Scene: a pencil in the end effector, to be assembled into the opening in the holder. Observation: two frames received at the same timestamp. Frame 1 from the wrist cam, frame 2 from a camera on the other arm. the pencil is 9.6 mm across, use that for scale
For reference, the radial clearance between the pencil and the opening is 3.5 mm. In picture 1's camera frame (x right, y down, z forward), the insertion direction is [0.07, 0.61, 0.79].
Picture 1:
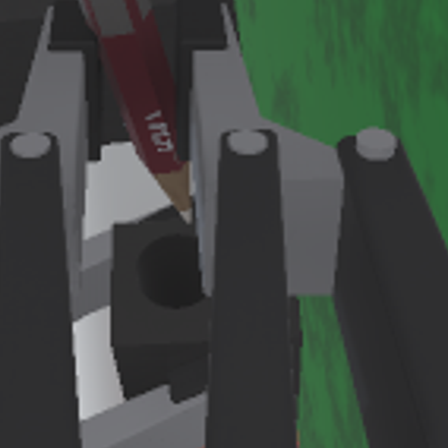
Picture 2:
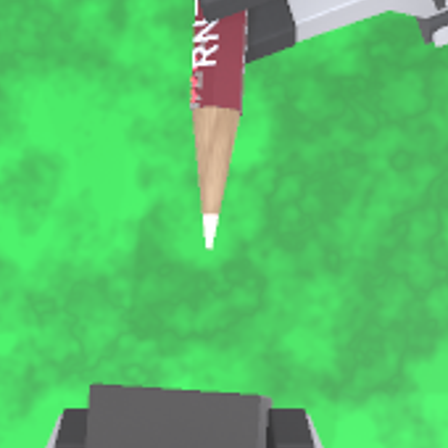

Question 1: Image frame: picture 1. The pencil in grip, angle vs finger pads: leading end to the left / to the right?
Right
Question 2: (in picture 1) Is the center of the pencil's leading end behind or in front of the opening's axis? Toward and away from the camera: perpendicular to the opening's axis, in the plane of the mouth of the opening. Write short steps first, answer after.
Picture 1: leading end at (188, 220), opening at (176, 270)
Picture 2: leading end at (208, 248), opening at (176, 389)
Let g be the gap along the axis, d the offset away from picture 1's camera, and s the offset to the right in picture 1
s ≈ 3.4 mm
In picture 1 it looks 8.6 mm out along the axis: 0.47 g + 0.88 d - 0.01 s = 8.6
In picture 2 it looks 24.9 mm out along the axis: 1.0 g - 0.01 s = 24.9
Solving: g = 24.9 mm, d = -3.5 mm
Answer: In front
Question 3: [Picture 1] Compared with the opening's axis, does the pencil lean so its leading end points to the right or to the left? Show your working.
Leading end at (188, 220)
50 mm back along its center line: (130, 49)
If it were straight, that would be at (171, 45)
The difference has a component of 40.7 px to the left
At about 6.83 px/mm, that's 40.7 / 6.83 = 6.0 mm
Its back end leans asin(6.0 / 50) = 7° that way, so its leading end points to the right
Answer: Right
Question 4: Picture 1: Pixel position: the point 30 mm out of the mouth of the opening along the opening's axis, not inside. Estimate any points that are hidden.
(166, 190)
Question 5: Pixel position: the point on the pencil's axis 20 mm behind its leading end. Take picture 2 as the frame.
(215, 128)
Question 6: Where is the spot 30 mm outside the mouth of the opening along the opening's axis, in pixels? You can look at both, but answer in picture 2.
(188, 213)
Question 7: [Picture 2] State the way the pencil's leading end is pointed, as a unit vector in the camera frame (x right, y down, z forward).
[-0.05, 0.98, 0.17]
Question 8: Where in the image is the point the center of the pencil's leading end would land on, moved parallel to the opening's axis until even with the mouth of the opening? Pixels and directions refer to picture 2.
(198, 391)
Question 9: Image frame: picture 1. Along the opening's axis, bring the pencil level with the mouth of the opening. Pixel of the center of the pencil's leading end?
(195, 284)
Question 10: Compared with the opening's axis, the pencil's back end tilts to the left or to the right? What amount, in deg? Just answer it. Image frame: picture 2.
1° left
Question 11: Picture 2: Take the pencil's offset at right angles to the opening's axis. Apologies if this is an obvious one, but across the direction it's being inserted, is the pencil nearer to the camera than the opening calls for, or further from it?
further
